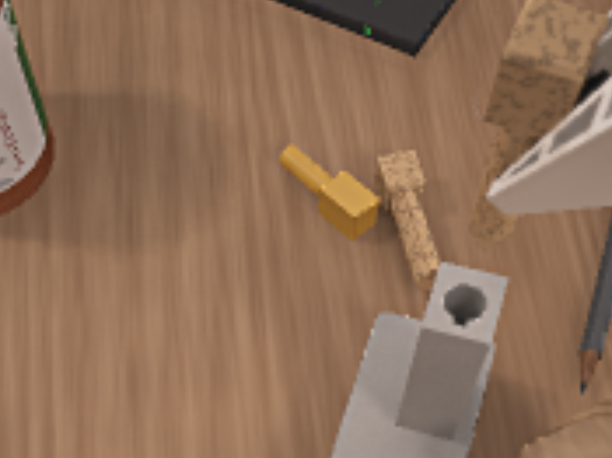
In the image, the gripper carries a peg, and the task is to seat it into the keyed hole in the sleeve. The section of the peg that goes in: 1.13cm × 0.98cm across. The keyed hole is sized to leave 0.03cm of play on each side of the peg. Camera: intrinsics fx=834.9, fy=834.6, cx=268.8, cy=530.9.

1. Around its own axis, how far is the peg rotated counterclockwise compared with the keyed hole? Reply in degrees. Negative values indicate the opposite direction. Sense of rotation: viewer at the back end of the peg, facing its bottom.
-6
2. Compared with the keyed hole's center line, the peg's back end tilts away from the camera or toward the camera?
Toward
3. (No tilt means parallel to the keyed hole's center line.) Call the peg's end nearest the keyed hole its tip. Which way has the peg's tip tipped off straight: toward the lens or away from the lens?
Away from the lens, by 8°.
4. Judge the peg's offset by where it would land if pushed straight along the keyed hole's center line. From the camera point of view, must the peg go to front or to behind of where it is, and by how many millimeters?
To front, 5 mm
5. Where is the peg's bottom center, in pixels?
(490, 224)
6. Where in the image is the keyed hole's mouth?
(465, 302)
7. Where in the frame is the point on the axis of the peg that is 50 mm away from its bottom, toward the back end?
(554, 42)
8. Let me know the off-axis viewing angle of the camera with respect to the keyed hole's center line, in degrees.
38 degrees
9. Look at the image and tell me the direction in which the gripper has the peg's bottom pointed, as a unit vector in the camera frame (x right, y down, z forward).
[0.05, 0.24, 0.97]
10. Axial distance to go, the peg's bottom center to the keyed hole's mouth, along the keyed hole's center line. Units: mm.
22 mm
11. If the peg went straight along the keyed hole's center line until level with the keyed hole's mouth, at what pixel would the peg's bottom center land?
(470, 287)
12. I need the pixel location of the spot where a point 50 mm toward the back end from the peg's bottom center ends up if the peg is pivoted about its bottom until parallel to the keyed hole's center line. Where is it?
(561, 12)
